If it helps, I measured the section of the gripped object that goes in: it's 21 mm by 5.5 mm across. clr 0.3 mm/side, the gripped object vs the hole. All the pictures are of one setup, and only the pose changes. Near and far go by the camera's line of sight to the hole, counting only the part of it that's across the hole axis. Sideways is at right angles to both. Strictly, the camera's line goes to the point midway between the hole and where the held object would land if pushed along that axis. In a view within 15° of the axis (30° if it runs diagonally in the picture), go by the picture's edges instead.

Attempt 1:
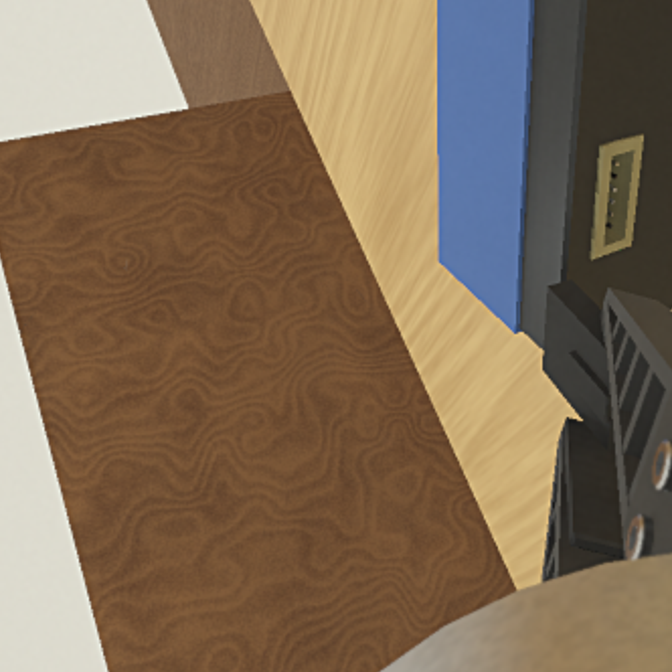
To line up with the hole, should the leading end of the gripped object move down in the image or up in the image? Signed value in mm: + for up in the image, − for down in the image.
29
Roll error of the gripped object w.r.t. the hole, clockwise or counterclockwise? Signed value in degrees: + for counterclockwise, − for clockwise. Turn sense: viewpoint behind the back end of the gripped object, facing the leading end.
0
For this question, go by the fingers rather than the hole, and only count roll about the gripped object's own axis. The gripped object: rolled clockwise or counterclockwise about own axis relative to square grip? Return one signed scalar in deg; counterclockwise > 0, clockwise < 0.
18
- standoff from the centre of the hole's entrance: 5 mm

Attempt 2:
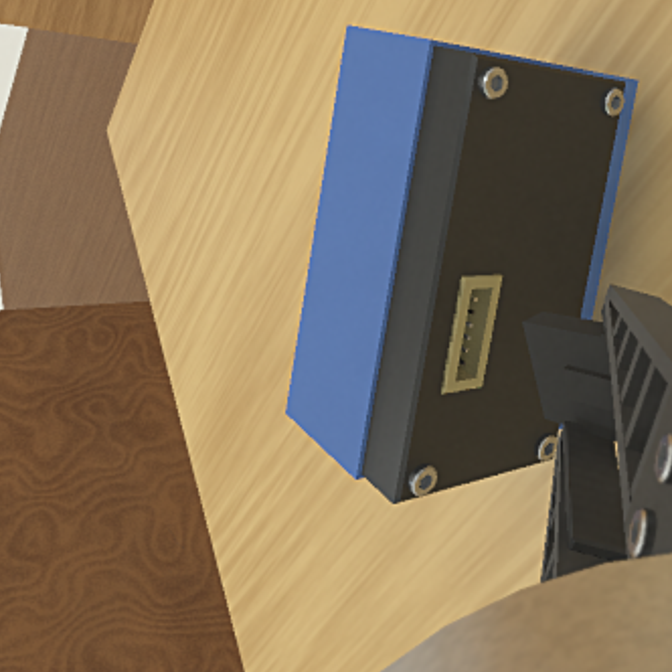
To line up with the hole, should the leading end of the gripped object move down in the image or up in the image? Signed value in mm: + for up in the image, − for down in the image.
-2
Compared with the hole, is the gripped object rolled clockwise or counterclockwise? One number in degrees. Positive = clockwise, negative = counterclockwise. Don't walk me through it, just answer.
-18
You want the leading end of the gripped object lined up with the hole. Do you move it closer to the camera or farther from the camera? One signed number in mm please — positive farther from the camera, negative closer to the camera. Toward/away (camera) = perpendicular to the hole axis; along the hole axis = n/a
1
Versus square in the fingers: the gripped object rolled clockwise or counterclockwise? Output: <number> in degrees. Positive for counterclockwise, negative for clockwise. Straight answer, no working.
20
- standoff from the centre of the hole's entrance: 23 mm

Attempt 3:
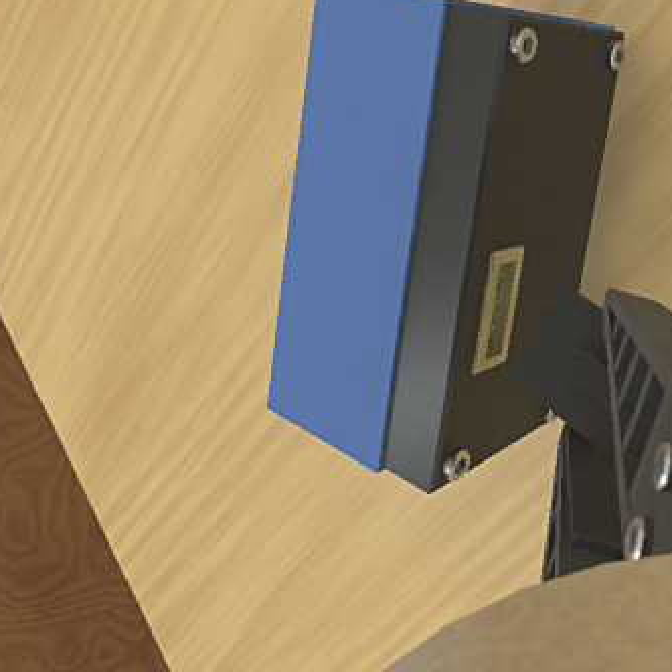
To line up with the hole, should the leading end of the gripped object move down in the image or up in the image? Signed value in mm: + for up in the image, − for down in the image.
1
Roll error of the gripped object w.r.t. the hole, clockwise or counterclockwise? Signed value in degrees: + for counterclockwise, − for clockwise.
-18
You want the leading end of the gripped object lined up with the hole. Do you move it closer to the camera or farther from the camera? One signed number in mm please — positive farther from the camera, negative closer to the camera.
3
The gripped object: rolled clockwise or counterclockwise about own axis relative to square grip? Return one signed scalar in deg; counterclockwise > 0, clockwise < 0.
-15
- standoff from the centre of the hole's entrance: 13 mm

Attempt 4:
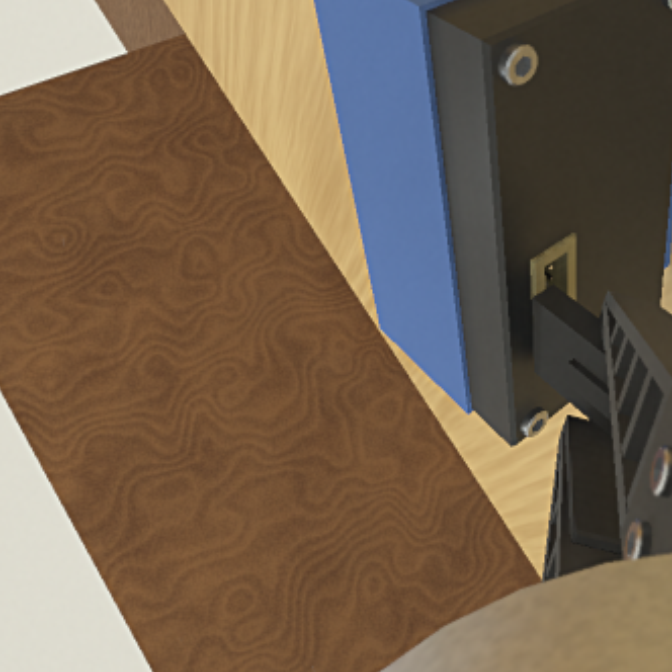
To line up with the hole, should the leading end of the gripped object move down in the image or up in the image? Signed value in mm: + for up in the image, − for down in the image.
6
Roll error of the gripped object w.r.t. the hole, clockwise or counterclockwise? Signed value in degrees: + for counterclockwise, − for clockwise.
-1
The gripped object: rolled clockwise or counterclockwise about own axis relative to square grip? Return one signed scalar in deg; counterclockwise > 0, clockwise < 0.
27
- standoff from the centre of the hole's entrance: 0 mm
